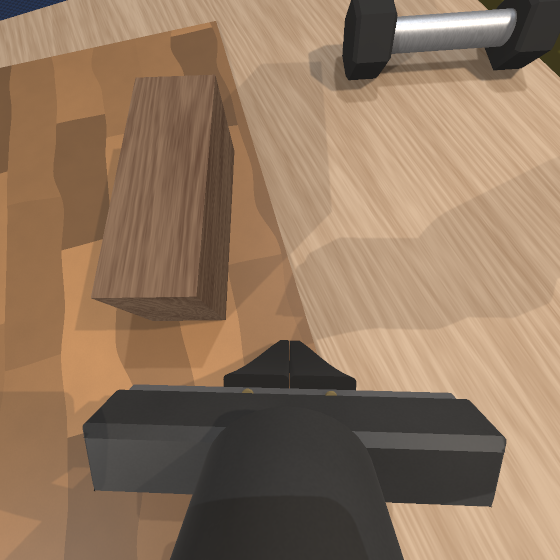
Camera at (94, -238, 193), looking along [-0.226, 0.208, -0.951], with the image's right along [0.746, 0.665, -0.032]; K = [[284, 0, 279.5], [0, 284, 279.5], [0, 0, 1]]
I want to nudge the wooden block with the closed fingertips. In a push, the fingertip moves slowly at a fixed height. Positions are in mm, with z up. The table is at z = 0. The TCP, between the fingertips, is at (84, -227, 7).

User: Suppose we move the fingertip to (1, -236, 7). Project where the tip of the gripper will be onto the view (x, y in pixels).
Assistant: (191, 274)

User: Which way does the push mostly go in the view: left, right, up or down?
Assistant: left

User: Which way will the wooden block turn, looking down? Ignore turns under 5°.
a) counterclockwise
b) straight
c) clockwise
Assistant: c

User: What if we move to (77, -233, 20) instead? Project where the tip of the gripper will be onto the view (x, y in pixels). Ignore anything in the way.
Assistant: (273, 343)

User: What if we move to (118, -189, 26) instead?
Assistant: (376, 333)

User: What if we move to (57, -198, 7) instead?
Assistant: (287, 286)
